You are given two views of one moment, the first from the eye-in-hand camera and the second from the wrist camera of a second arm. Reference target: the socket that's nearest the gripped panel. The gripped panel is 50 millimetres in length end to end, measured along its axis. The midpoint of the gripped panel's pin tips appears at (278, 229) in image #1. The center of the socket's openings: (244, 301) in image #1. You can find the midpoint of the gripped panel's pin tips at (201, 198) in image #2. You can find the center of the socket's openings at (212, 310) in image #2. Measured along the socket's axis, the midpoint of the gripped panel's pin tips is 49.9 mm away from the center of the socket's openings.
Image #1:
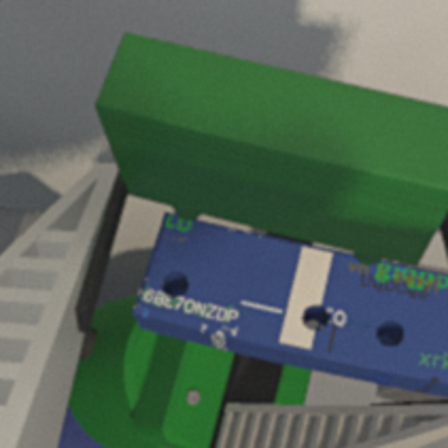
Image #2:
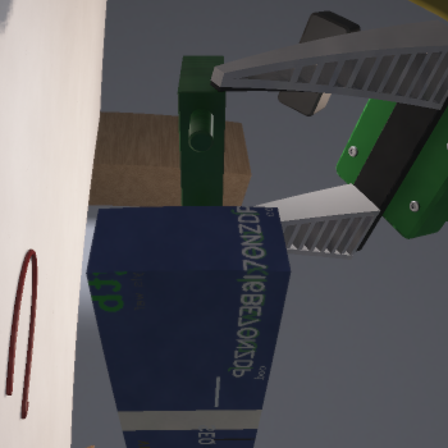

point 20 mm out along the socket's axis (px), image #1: (242, 275)
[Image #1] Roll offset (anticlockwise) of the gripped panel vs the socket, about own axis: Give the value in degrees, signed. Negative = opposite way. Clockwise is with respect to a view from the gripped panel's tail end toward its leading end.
-1
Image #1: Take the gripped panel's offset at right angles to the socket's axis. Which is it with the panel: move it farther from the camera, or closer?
Move it farther from the camera, 1.1 mm.
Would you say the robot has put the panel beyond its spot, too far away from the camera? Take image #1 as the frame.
No
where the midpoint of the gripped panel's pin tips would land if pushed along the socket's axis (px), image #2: (205, 335)
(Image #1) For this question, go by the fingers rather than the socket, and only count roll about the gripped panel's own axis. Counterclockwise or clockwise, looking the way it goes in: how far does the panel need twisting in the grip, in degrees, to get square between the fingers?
counterclockwise, 14 degrees
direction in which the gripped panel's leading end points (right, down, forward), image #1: [-0.03, 0.51, 0.86]
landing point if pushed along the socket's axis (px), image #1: (276, 304)
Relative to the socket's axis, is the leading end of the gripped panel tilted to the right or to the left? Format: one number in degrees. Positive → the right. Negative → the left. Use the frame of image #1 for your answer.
0
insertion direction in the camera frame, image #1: [-0.03, 0.54, 0.84]
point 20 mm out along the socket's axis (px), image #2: (209, 245)
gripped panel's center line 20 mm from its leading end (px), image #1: (279, 189)
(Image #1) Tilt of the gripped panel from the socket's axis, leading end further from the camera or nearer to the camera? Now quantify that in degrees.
2 degrees further
